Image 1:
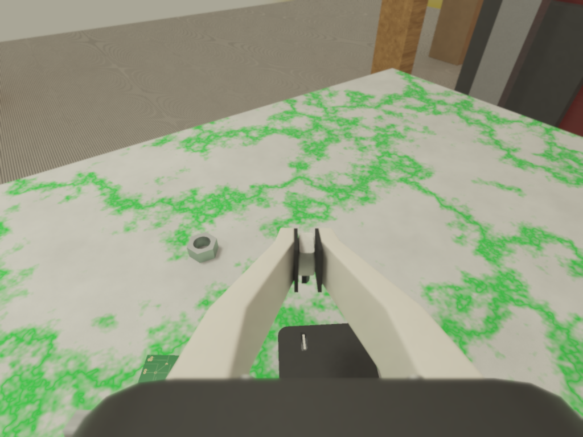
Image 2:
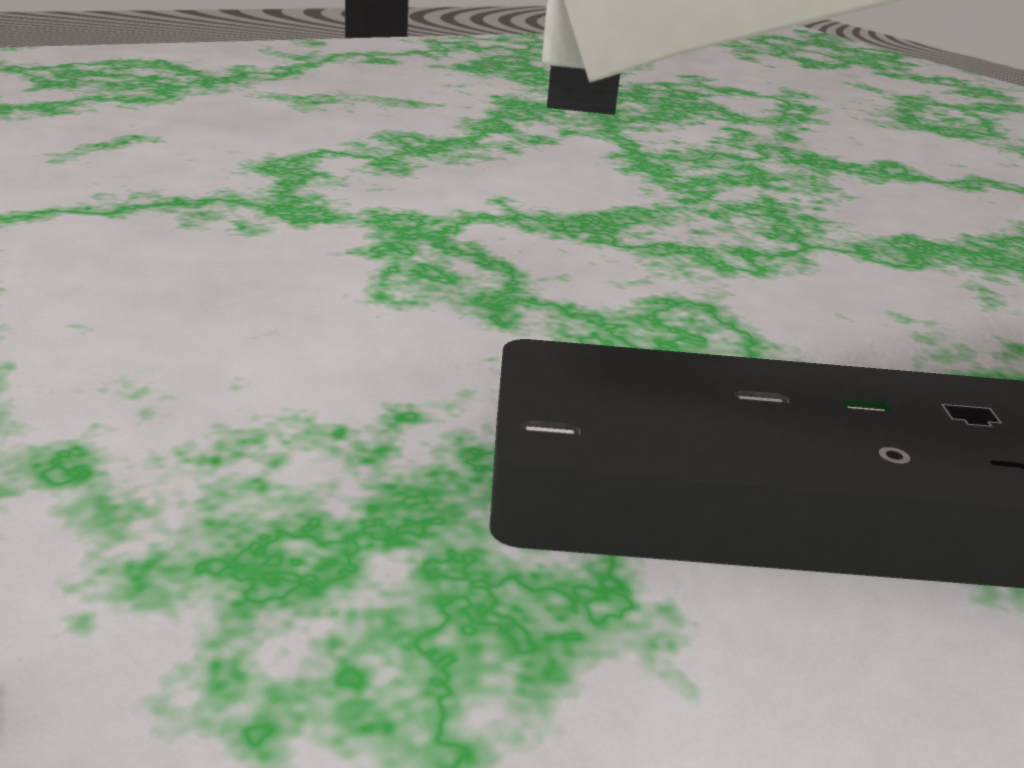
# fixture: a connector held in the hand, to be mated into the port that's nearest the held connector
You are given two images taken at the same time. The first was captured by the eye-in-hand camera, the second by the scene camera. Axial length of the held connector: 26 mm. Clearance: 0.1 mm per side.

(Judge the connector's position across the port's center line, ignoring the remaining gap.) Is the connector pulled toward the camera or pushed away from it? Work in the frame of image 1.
pushed
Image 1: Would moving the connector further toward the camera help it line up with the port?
Yes
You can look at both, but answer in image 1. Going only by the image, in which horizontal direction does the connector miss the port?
Leftward
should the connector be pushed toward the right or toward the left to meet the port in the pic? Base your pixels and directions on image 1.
toward the right
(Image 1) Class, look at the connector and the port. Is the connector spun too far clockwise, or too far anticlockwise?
clockwise
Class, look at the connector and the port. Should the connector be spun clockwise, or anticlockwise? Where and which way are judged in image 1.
anticlockwise
